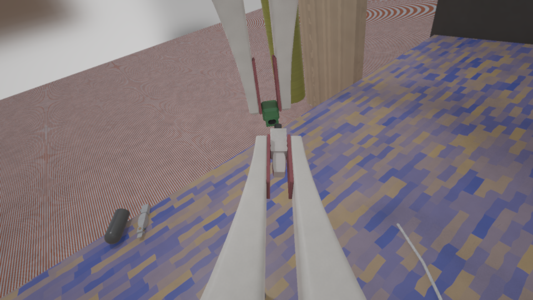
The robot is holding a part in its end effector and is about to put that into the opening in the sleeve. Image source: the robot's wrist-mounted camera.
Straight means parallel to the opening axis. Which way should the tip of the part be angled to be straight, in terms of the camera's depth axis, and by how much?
Away from the camera, 8°
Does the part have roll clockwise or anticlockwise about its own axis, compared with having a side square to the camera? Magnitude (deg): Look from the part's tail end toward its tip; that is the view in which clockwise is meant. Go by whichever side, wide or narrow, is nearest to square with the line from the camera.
Unclear from this view: probably between 10 degrees clockwise and 27 degrees anticlockwise. I'd look again from closer, or from another side.
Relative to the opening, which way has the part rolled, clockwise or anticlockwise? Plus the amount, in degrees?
Can't tell exactly from this view: somewhere between 30 degrees clockwise and 7 degrees anticlockwise. A closer look or another angle would help.
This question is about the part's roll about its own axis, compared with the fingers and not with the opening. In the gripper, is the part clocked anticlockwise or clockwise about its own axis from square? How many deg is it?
Hard to tell from this view: somewhere between 10 degrees clockwise and 27 degrees anticlockwise. A closer look or another angle would help.
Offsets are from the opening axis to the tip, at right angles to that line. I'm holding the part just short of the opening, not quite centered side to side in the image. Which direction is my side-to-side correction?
Leftward.
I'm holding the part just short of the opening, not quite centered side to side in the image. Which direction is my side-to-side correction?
Leftward.
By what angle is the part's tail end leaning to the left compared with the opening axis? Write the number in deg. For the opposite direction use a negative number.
+7
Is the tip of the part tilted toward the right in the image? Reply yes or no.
yes
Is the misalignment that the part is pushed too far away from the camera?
Yes
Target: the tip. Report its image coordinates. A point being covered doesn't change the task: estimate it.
(278,125)
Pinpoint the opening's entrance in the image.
(272,121)
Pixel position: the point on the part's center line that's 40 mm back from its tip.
(279,173)
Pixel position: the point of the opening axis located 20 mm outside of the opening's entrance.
(275,139)
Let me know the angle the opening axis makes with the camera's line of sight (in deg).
30 degrees
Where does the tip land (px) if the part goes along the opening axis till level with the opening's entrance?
(277,123)
